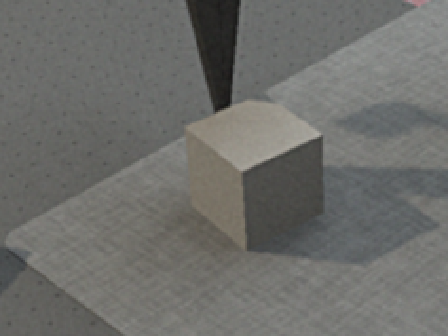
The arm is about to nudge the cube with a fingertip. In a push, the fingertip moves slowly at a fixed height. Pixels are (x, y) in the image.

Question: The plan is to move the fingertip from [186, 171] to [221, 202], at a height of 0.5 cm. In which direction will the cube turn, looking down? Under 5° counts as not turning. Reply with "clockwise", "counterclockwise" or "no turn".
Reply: counterclockwise
